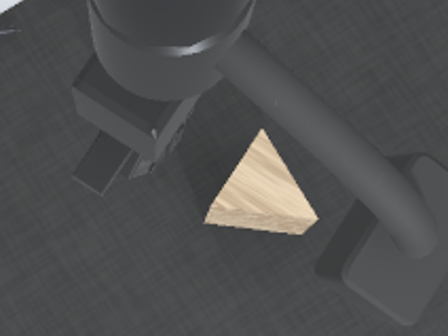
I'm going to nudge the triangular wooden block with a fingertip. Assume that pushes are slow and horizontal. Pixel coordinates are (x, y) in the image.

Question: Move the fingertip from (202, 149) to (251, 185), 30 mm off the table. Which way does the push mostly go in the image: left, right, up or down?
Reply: right

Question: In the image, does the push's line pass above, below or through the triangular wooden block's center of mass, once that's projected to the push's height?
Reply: Through it

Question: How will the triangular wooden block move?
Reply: It slides along with almost no turn.
